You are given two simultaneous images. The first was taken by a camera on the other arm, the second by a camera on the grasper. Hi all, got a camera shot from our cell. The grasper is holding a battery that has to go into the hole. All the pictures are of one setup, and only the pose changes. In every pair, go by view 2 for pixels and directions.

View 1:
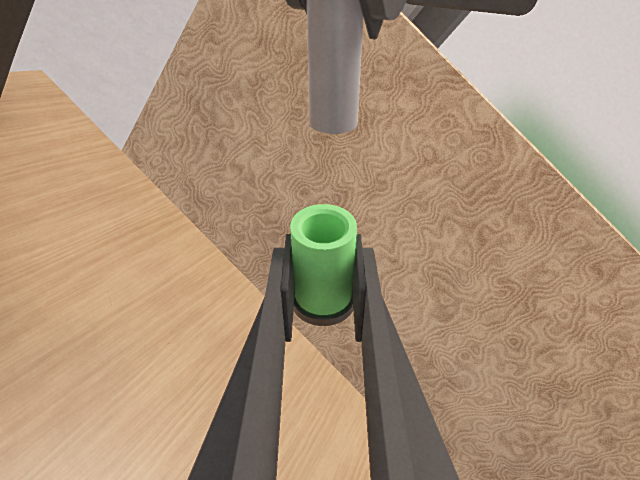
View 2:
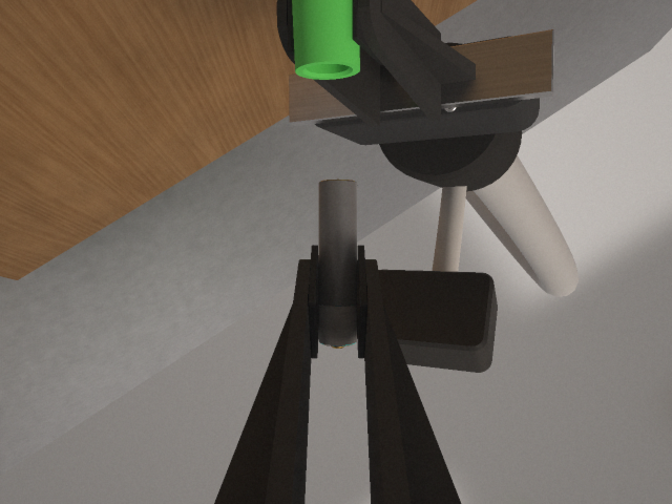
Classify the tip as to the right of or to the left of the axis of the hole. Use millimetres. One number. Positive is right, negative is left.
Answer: 2

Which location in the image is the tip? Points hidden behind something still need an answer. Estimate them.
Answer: x=337, y=181

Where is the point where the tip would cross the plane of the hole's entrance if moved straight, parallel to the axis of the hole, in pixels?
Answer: x=333, y=69

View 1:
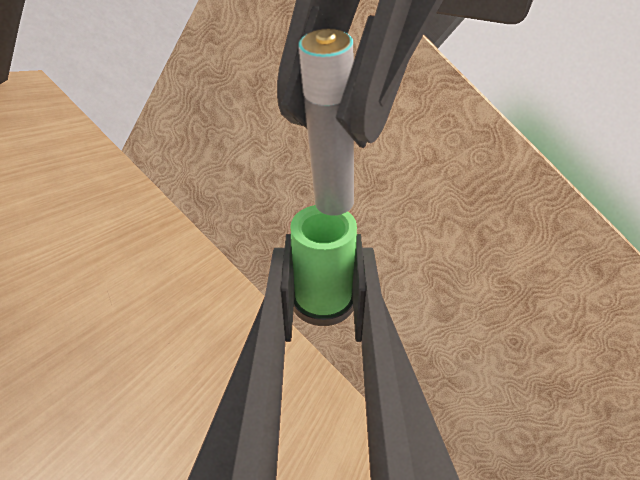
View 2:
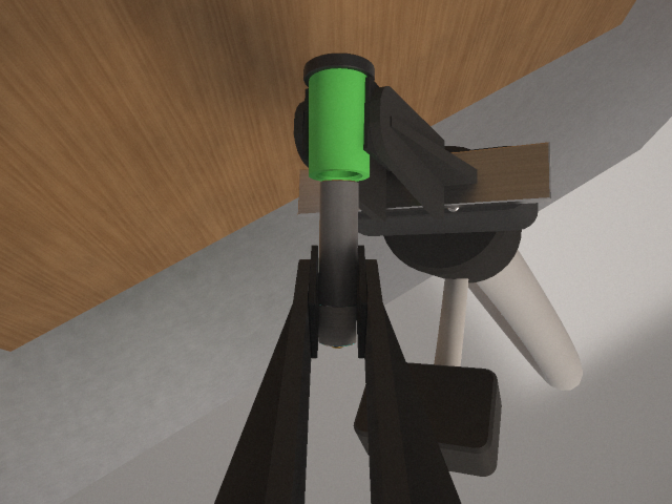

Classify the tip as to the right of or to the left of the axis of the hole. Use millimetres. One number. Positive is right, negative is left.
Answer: 0

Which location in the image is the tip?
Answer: x=339, y=181

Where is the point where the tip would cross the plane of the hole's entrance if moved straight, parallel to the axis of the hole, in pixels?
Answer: x=339, y=170

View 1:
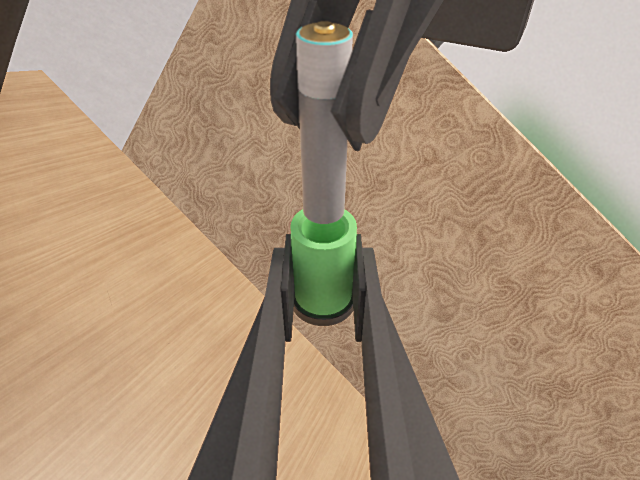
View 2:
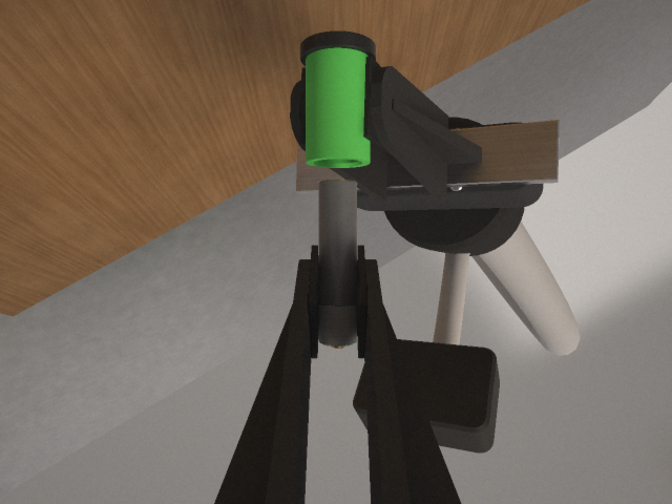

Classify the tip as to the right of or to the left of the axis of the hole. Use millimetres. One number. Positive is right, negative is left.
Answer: 0

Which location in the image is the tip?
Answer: x=337, y=181

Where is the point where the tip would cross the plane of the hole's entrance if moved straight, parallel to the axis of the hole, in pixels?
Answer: x=337, y=163
